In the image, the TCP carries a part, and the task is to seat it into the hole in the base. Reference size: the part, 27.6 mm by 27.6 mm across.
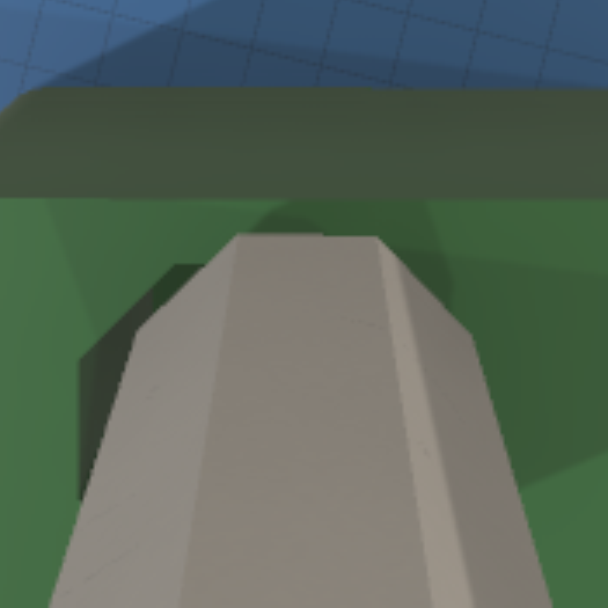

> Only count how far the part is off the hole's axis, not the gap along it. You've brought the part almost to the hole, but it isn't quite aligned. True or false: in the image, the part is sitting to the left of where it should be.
False
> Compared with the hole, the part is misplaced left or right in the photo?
Right
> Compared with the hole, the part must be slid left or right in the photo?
Left
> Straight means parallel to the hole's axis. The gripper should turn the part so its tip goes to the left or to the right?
So the tip goes to the right.
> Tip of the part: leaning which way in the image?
Left
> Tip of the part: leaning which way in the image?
Left
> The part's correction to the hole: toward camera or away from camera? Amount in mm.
Away from camera, 4.2 mm.
